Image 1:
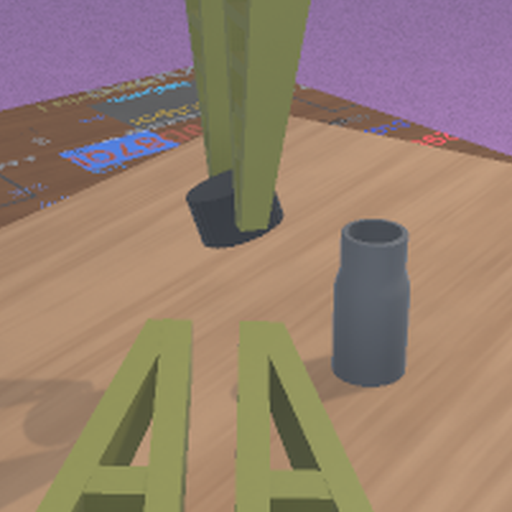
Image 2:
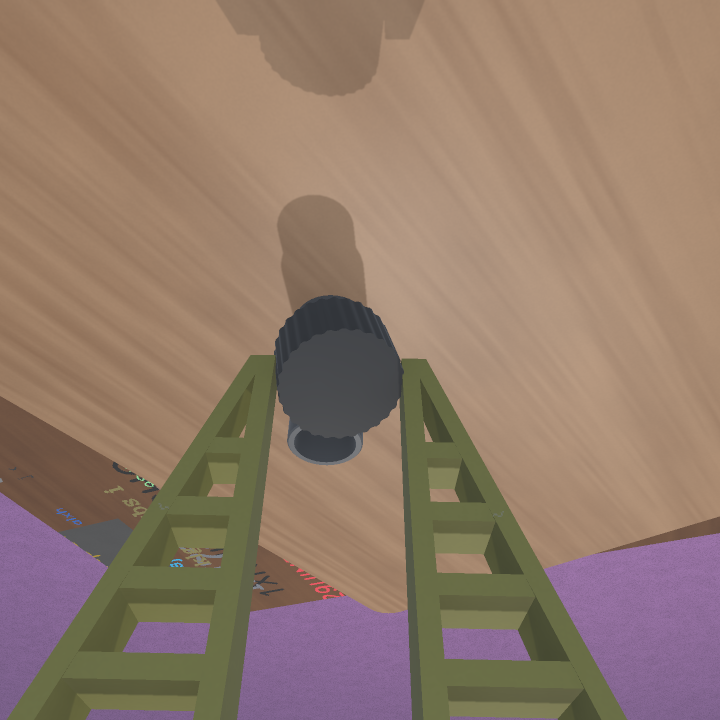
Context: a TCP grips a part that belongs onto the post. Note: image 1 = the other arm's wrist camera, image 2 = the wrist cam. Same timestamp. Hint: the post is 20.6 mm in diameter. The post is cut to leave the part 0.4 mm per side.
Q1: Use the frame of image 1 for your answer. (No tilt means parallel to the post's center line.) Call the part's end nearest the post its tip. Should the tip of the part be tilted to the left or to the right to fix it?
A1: The tip should be tilted to the left.
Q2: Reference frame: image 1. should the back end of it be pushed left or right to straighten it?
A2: right
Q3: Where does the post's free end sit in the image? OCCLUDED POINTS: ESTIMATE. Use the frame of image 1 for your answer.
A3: (374, 231)
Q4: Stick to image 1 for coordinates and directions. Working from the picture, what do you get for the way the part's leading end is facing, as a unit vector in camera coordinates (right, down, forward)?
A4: [0.32, 0.87, 0.38]
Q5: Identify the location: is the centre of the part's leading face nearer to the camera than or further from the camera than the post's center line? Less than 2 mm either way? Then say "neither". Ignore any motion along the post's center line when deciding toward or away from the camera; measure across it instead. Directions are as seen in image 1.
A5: Nearer
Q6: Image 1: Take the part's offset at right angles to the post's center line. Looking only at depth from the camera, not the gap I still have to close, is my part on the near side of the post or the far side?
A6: It's on the near side.
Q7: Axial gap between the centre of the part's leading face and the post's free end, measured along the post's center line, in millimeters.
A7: 5.2 mm
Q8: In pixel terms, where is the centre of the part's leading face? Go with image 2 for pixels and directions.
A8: (332, 350)
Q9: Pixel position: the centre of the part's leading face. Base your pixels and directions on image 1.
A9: (243, 228)
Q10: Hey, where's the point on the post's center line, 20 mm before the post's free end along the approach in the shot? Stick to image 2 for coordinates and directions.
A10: (321, 508)
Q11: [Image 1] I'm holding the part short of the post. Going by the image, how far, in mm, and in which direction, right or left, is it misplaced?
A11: 39.5 mm, left
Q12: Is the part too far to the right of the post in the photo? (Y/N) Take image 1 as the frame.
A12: N
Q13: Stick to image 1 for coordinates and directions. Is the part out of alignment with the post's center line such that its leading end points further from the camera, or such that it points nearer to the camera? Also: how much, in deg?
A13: Nearer, 4°
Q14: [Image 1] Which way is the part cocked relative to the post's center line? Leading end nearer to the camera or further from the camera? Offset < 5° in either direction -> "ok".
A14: ok
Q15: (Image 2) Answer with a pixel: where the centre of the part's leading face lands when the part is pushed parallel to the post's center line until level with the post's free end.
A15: (333, 334)
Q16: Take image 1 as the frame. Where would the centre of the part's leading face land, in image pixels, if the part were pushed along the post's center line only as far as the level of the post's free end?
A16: (243, 244)
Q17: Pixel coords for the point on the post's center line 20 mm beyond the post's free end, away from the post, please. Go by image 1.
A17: (377, 170)
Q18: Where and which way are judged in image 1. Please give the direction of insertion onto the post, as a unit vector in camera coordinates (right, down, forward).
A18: [0.01, 0.88, 0.48]
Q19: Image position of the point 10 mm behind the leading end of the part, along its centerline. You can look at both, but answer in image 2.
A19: (338, 373)
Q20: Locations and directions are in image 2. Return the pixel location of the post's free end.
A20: (325, 444)
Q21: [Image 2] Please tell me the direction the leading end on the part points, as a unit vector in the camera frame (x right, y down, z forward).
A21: [-0.15, -0.47, 0.87]
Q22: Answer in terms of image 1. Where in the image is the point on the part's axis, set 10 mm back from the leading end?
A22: (232, 198)
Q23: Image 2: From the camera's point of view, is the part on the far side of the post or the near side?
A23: The near side
